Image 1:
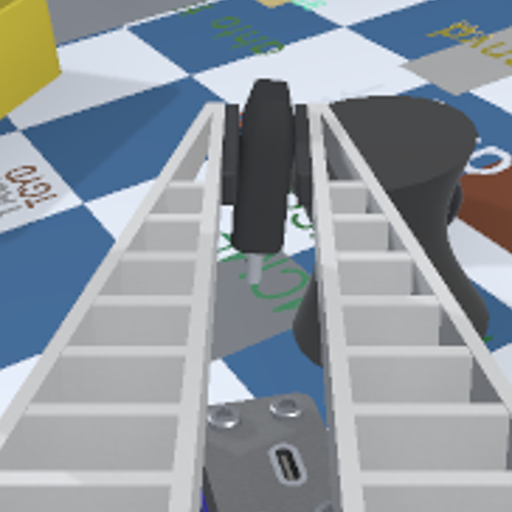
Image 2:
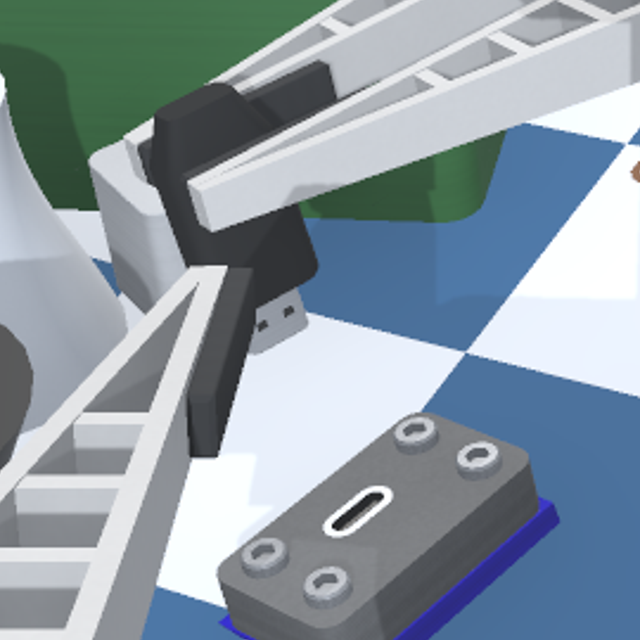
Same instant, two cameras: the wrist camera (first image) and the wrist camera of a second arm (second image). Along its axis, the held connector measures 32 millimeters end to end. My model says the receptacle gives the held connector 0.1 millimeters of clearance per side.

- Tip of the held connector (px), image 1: [253, 272]
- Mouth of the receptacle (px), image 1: [287, 464]
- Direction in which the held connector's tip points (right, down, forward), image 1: [-0.09, 0.94, 0.33]
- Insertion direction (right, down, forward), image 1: [0.00, 0.93, 0.35]
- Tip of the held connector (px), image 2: [279, 338]
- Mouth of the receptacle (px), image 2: [358, 511]
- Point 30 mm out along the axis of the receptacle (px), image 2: [305, 320]
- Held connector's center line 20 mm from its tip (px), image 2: [227, 193]
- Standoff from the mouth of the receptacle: 33 mm
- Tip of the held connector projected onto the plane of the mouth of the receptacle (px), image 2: [340, 554]
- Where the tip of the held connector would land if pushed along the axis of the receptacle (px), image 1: [253, 440]
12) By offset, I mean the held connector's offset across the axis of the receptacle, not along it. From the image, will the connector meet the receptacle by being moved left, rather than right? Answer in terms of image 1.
No
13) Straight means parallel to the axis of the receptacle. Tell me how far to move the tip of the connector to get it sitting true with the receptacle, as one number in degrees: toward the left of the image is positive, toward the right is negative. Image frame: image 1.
-5°
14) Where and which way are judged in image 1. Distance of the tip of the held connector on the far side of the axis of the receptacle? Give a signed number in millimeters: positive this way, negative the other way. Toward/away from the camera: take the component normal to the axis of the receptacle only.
6
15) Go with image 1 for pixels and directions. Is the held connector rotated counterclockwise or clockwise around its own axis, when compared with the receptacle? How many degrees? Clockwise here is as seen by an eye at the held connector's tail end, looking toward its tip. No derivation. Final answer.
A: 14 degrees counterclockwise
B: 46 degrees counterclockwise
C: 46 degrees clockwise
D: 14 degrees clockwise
D
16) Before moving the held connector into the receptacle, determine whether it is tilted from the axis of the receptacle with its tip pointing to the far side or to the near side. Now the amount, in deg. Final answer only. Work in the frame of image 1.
Near side, 1 degree
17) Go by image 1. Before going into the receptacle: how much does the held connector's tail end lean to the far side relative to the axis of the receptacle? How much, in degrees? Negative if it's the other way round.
1
